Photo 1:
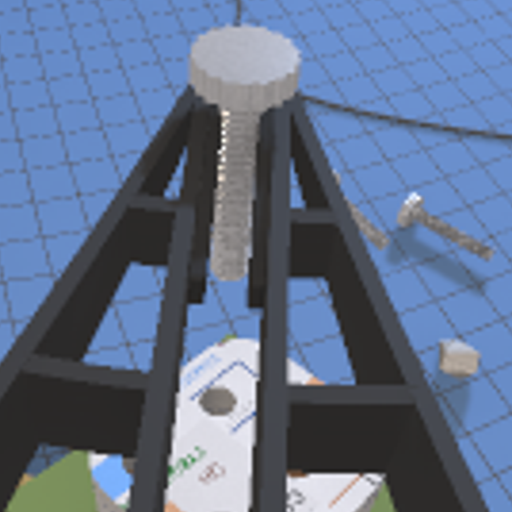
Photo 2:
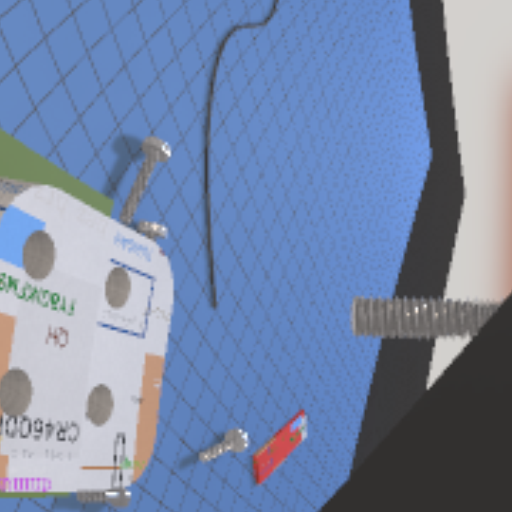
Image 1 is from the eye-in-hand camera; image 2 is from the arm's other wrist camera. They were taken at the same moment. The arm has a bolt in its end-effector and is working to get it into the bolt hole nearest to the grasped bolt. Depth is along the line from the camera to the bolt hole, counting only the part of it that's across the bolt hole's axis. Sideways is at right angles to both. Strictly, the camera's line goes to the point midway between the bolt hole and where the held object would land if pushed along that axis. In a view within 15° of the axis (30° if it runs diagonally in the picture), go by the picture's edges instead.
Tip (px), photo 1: (229, 268)
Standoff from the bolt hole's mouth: 40.3 mm
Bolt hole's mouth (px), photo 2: (118, 287)
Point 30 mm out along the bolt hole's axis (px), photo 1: (225, 318)
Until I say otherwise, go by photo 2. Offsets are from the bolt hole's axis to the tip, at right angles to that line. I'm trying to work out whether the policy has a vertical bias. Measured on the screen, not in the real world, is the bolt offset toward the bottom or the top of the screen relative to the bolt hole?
Top
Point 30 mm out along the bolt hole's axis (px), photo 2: (281, 317)
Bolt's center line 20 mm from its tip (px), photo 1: (236, 175)
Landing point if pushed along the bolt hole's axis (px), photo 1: (218, 388)
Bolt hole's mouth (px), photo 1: (217, 401)
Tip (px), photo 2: (355, 316)
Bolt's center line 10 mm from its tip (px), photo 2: (426, 318)
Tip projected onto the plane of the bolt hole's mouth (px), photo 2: (127, 280)
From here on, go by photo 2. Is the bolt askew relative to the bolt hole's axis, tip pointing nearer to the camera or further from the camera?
Nearer
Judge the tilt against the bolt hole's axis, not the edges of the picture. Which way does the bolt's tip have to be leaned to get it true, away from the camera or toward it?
Away
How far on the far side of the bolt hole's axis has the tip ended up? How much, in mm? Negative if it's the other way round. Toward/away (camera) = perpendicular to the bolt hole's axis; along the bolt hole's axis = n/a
2.4
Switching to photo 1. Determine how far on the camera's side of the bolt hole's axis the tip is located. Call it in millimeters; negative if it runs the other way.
-2.8
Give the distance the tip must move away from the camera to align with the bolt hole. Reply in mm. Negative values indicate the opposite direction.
-2.8
